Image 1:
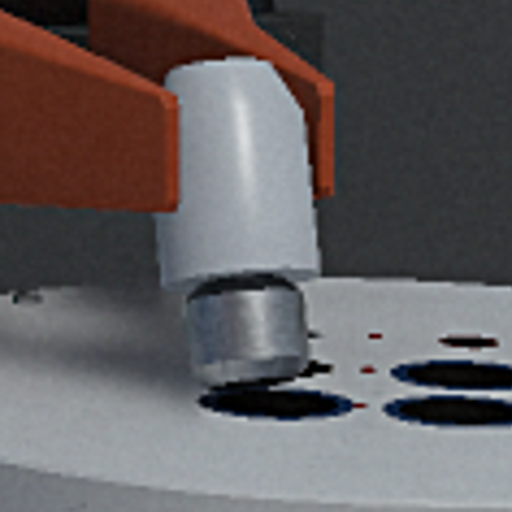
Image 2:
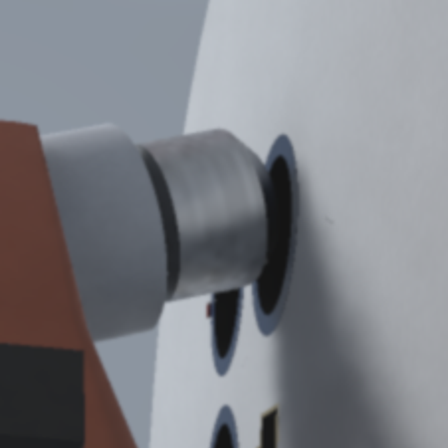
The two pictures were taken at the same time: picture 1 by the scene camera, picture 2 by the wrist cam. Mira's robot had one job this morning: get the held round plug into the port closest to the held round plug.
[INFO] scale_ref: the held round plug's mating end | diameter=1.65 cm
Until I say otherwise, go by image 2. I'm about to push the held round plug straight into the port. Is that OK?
Not yet. Swing the held round plug's back end 14.1° toward the top of the picture and 13.8° away from the viewer, pivoting on its tip. Shift the held round plug 3.2 mm toward the bottom of the picture and 2.5 mm away from the viewer. Then slide it straight in.
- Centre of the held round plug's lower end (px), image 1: x=251, y=384
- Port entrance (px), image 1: x=276, y=403
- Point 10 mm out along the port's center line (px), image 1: x=279, y=330
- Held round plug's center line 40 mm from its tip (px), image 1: x=221, y=91
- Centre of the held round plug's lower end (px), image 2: x=252, y=203
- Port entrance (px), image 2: x=273, y=235
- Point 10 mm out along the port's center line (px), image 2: x=177, y=229
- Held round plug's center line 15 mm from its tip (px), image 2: x=115, y=230
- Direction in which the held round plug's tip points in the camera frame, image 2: [0.96, -0.20, 0.18]
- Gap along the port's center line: 3.0 mm
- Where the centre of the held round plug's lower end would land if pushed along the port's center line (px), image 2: x=281, y=205
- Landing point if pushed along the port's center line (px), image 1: x=251, y=405
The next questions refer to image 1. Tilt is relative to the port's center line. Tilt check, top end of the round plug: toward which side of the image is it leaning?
Left
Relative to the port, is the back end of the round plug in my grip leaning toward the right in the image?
No
